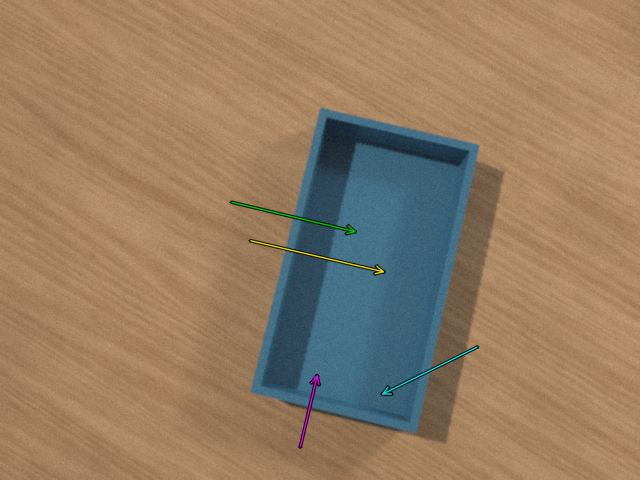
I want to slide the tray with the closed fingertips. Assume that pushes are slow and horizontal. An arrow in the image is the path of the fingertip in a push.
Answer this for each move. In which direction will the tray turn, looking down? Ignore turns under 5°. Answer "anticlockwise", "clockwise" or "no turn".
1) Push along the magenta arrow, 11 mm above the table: no turn
